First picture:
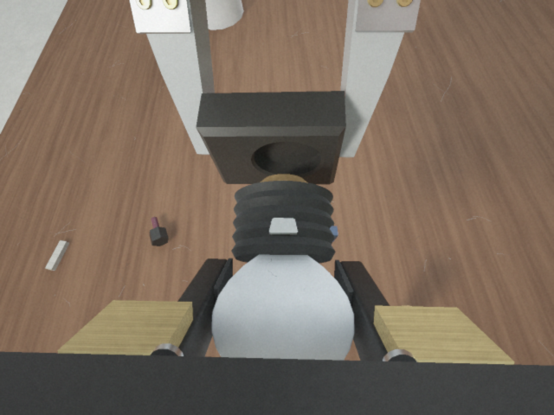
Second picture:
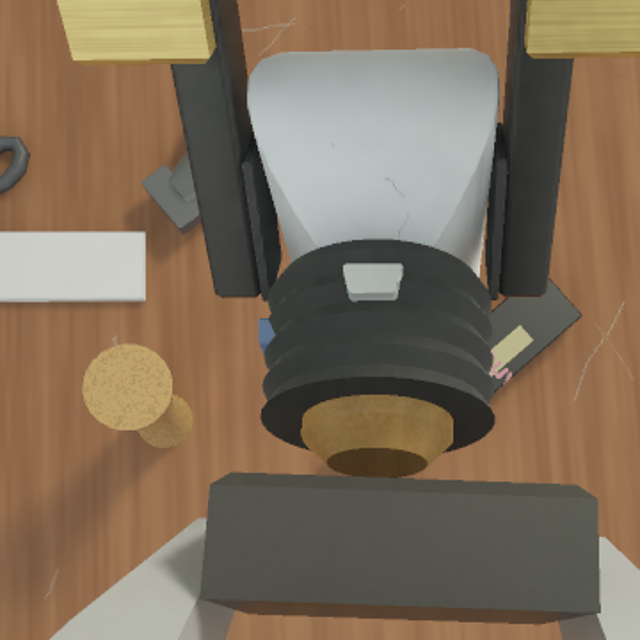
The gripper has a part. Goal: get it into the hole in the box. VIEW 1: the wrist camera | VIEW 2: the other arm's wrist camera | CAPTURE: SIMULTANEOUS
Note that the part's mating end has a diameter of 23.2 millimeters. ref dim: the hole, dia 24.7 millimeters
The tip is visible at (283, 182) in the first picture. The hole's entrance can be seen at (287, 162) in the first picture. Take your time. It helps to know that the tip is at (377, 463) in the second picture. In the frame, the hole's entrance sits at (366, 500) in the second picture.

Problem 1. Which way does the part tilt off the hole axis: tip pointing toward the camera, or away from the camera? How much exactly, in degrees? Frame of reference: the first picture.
toward, 5 deg
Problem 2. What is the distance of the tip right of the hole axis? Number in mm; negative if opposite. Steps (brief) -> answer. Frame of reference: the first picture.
Tip at (283, 182), hole at (287, 162)
Gap along the axis ≈ 6.3 mm
Pushed straight in, it lands at (284, 167)
Its miss has a component of 2.8 px left
Scale that way ≈ 2.68 px/mm
Offset = 2.8 / 2.68 = 1.0 mm
Final answer: -1.0
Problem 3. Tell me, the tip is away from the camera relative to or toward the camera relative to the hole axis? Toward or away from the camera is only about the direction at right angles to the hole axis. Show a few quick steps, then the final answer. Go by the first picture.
The first picture: tip at (283, 182), hole at (287, 162)
The second picture: tip at (377, 463), hole at (366, 500)
Let g be the gap along the axis, d the offset away from the first picture's camera, and s the offset to the right in the first picture
s ≈ -1.1 mm
In the first picture it looks 7.4 mm out along the axis: 0.87 g + 0.5 d = 7.4
In the second picture it looks 5.5 mm out along the axis: 0.98 g - 0.18 d - 0.01 s = 5.5
Solving: g = 6.3 mm, d = 3.8 mm
Final answer: away
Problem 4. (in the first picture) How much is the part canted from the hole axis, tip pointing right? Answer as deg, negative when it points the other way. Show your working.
Tip at (283, 182)
50 mm back along its center line: (282, 325)
If it were straight, that would be at (278, 325)
The difference has a component of 4.3 px right
At about 3.13 px/mm, that's 4.3 / 3.13 = 1.4 mm
Its rear end leans asin(1.4 / 50) = 2° that way, so its tip points left
Final answer: -2
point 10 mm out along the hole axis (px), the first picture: (286, 186)
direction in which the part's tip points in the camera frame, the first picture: [0.01, -0.96, 0.29]
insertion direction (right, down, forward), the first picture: [0.04, -0.93, 0.37]
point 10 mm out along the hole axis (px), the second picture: (369, 433)
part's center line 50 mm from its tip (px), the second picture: (381, 184)
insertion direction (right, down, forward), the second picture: [-0.03, 0.97, -0.24]
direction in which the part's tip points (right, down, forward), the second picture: [-0.01, 0.95, -0.33]
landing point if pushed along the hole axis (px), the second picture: (375, 504)
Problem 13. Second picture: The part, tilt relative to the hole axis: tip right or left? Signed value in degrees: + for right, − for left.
1
